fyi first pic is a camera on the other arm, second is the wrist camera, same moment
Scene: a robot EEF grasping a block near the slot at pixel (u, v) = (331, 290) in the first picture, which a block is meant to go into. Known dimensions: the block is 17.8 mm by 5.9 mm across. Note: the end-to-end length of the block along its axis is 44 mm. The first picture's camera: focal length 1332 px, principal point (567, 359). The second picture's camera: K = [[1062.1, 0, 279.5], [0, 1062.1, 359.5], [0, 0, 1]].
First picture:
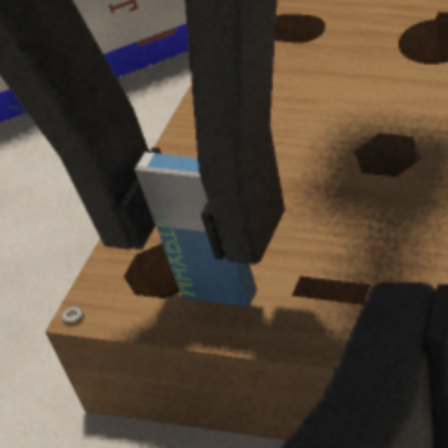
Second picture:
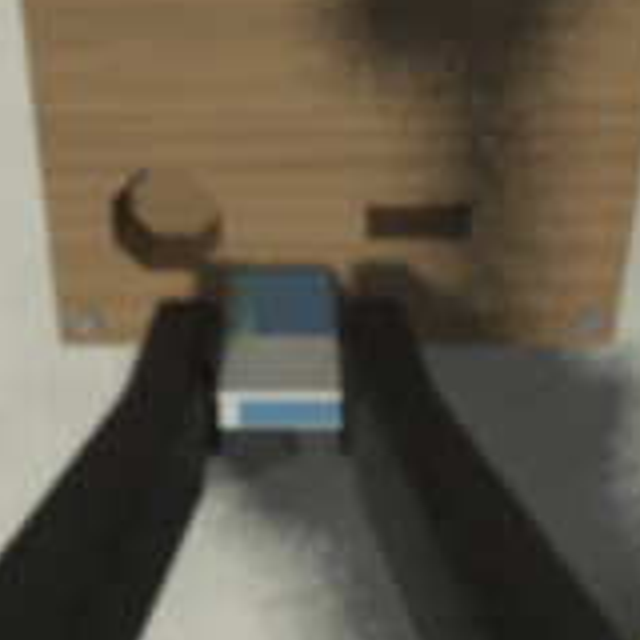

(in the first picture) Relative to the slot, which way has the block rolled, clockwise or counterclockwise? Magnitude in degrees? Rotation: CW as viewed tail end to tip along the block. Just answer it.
0°
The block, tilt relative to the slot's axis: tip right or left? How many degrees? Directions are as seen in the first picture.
0°
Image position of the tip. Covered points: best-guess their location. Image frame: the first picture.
(220, 295)
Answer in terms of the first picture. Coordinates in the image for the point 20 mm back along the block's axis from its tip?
(201, 239)
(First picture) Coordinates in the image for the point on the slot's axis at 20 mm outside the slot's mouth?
(317, 234)
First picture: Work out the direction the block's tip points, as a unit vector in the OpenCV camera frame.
[0.03, 0.65, 0.76]
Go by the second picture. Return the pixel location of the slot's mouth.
(418, 221)
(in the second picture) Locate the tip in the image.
(280, 283)
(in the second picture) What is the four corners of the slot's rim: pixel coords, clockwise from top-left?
(366, 202), (473, 202), (470, 240), (364, 240)
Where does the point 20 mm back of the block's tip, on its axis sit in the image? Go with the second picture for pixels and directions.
(280, 334)
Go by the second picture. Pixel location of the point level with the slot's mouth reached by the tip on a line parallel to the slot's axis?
(280, 273)
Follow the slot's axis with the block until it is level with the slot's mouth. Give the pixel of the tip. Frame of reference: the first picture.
(224, 307)
